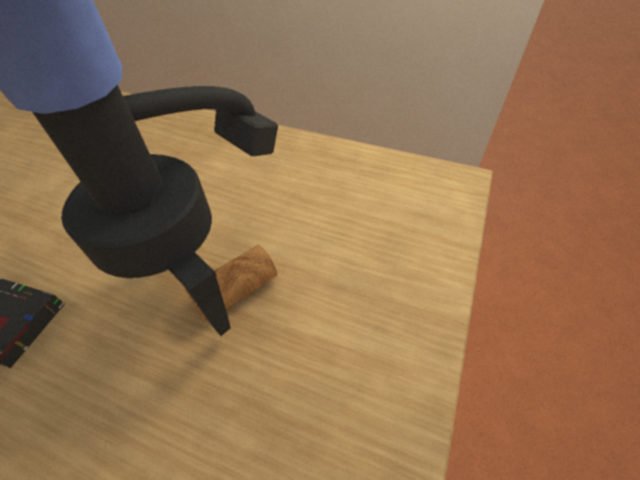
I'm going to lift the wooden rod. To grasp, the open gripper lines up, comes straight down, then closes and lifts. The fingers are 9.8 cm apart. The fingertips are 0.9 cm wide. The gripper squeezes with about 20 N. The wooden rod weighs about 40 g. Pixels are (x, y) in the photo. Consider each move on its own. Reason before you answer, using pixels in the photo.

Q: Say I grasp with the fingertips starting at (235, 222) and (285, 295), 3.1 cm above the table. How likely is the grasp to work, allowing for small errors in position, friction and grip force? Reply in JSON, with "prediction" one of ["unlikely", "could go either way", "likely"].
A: Way in: clear.
The fingers overlap it by 0.3 cm from their tips.
They meet a corner or a slope.
That's too steep for friction to hold.
Answer: {"prediction": "unlikely"}

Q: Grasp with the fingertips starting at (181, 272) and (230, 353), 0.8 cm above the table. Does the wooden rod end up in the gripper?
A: Way in: clear.
The fingers overlap it by 2.6 cm from their tips.
Width at the pads: 3.3 cm
Once gripped, the pads press on it head-on.
Weight: about 40 g
Center of mass: (232, 281), 3.4 cm horizontally from the middle of where it's gripped
The pads can hold that.
Answer: Yes
